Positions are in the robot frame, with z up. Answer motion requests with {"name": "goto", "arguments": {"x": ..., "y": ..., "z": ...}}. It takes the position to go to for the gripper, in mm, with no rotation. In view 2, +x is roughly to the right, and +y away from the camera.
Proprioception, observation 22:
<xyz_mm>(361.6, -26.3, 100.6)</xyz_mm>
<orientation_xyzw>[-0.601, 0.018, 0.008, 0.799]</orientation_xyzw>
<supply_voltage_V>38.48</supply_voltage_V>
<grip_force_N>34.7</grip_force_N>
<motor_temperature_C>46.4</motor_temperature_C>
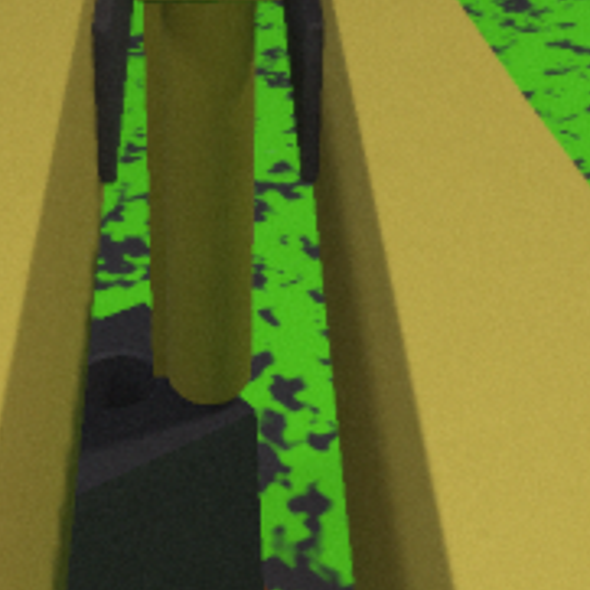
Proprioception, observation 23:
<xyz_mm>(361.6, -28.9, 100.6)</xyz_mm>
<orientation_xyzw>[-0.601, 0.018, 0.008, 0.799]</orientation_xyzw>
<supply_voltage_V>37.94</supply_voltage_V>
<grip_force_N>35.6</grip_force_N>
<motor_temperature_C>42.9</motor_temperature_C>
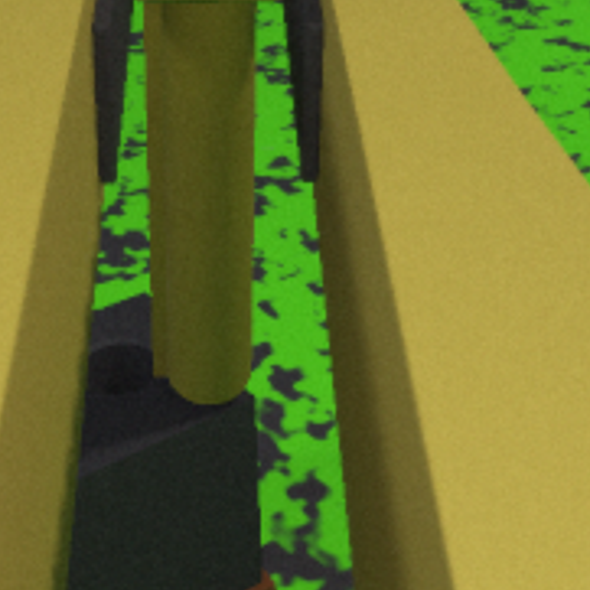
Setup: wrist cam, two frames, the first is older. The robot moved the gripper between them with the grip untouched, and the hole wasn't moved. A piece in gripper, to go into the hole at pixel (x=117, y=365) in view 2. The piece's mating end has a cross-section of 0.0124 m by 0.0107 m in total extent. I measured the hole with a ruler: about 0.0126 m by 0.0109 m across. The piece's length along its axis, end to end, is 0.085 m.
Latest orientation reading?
[-0.601, 0.018, 0.008, 0.799]
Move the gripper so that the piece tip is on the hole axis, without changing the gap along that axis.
{"name": "goto", "arguments": {"x": 349.5, "y": -23.3, "z": 100.6}}
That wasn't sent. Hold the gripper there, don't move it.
{"name": "goto", "arguments": {"x": 361.6, "y": -28.9, "z": 100.6}}
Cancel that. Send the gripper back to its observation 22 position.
{"name": "goto", "arguments": {"x": 361.6, "y": -26.3, "z": 100.6}}
